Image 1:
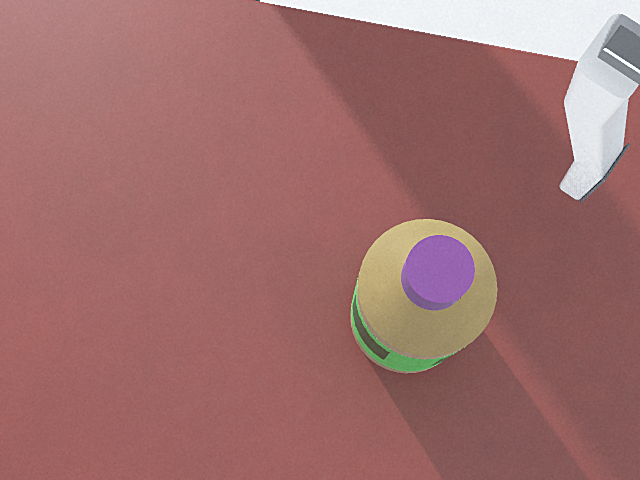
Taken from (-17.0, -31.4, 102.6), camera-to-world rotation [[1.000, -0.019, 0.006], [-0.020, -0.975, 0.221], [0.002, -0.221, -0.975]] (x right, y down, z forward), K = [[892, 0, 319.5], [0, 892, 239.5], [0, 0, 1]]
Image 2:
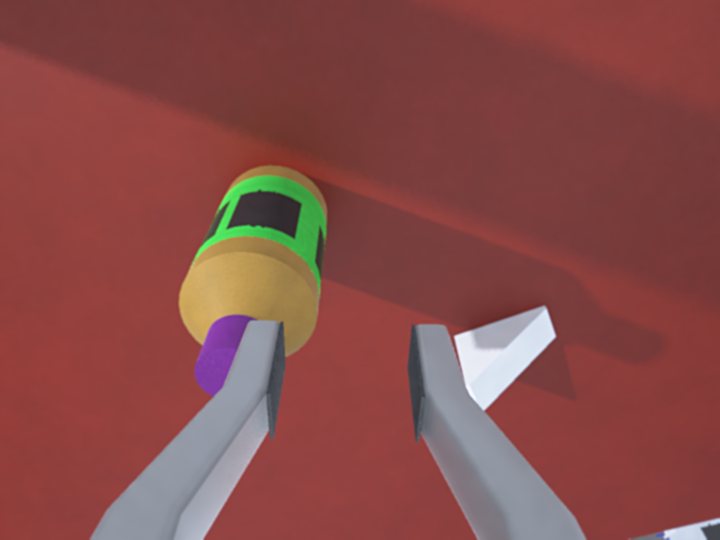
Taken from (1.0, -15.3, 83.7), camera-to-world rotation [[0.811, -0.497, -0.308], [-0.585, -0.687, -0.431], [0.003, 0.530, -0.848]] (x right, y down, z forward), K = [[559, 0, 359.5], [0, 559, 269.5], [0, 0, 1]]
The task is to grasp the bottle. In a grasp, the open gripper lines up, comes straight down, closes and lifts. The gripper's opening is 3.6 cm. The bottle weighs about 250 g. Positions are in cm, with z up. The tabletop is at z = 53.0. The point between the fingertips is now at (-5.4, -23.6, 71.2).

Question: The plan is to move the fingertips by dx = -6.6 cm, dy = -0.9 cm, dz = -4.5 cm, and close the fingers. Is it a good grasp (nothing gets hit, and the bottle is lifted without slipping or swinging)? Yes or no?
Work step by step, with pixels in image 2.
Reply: Open fingertips: (183, 360) and (273, 362)
Their height above the table: 13.6 cm
Way in: clear.
The fingers overlap it by 0.6 cm from their tips.
Width at the pads: 2.7 cm
Once gripped, the pads press on it head-on.
Weight: about 250 g
Center of mass: (261, 264), 0.3 cm horizontally from the middle of where it's gripped
The pads can hold that.
Answer: Yes

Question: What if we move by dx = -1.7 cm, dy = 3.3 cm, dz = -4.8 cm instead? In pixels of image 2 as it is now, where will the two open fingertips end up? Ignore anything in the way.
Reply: (199, 215) and (304, 218)

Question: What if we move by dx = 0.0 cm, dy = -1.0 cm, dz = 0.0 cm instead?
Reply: (305, 363) and (426, 366)

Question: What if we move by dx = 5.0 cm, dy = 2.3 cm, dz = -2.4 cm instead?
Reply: (379, 156) and (507, 160)

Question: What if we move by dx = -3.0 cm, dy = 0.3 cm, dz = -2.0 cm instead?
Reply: (216, 340) and (325, 343)

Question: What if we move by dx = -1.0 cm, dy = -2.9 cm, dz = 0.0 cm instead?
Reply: (318, 415) and (432, 417)

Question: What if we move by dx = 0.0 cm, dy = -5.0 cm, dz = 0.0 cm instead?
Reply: (383, 440) and (492, 442)

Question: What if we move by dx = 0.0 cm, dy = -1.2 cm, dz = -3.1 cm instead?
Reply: (316, 306) and (421, 309)

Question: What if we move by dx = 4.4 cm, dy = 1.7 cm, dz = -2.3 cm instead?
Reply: (374, 185) and (499, 188)
